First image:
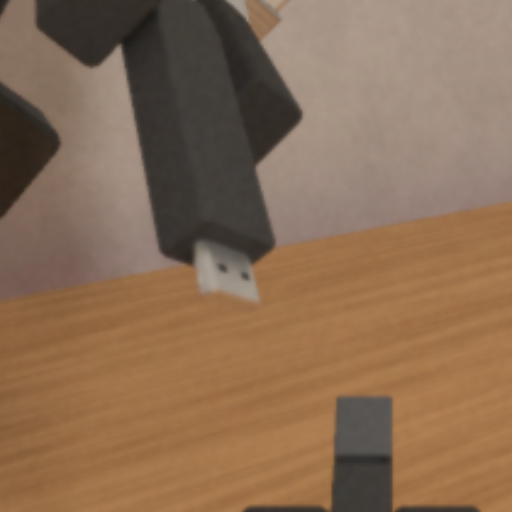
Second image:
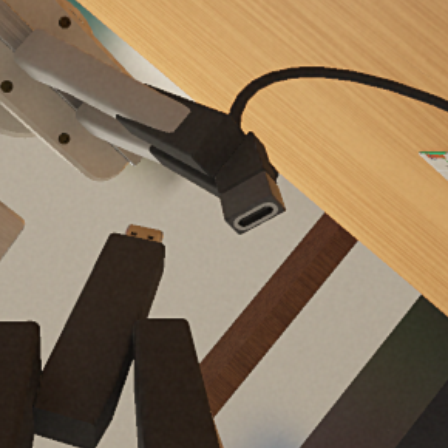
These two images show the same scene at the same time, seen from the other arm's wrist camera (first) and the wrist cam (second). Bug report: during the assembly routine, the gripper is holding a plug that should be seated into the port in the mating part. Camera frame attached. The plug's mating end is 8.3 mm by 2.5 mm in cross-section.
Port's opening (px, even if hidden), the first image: x=365, y=422

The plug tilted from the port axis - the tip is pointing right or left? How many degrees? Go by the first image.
18° right

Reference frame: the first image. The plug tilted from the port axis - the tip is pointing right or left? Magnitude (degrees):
18° right

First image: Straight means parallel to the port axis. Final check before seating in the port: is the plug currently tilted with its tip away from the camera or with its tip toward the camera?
It is tilted with its tip 8° away from the camera.

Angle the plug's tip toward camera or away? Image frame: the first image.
toward

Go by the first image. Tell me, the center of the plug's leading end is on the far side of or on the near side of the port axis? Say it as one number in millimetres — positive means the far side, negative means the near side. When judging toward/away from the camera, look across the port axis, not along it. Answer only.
-18.0

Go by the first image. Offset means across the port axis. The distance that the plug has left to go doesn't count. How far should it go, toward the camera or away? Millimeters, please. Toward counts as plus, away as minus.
-18.0 mm
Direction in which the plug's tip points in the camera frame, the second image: [0.28, -0.46, 0.84]
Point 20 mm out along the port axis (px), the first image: x=368, y=295

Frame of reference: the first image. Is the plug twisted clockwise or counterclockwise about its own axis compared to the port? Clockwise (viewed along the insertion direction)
Clockwise
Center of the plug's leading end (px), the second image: x=145, y=230
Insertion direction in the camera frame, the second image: [-0.03, -0.59, 0.80]
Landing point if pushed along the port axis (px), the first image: x=229, y=322
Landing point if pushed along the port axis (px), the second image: x=145, y=221
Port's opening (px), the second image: x=255, y=216
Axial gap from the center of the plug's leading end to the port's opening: 2.7 mm
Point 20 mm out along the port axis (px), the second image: x=276, y=289
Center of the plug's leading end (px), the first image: x=232, y=303
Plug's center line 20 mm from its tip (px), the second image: x=119, y=295
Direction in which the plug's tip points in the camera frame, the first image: [0.29, 0.77, -0.57]

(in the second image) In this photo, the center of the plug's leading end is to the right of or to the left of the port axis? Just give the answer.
Left

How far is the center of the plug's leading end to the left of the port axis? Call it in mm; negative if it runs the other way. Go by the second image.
24.2
